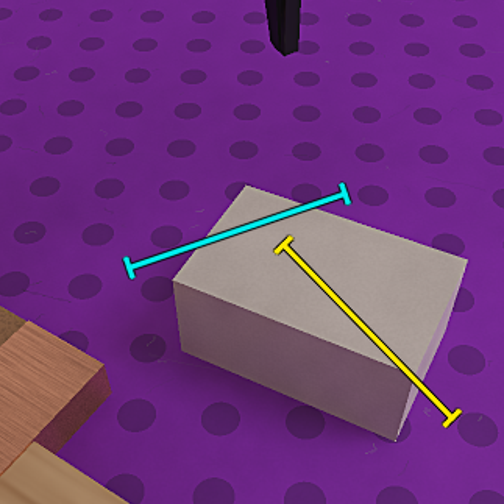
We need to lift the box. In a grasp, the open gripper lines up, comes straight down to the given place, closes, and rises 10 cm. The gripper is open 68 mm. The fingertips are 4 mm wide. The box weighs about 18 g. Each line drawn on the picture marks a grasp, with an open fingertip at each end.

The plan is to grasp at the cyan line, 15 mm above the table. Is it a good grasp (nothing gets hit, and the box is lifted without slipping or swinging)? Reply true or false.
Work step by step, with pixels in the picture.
Open fingertips: (129, 267) and (344, 193)
Way in: clear.
The fingers overlap it by 14 mm from their tips.
They meet a corner or a slope.
That's too steep for friction to hold.
Answer: false
